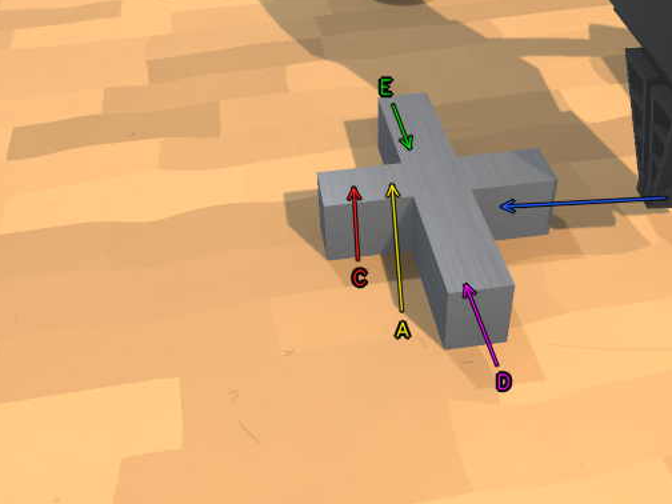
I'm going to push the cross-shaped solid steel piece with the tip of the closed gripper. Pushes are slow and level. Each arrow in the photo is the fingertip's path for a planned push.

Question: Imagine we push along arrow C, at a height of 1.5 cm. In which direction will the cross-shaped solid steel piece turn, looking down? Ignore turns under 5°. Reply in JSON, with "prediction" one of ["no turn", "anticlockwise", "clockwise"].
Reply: {"prediction": "clockwise"}

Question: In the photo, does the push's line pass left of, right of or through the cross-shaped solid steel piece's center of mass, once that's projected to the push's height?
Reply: Left of it

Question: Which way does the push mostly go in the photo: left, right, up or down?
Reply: up

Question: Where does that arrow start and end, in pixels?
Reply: From [357, 259] to [353, 188]
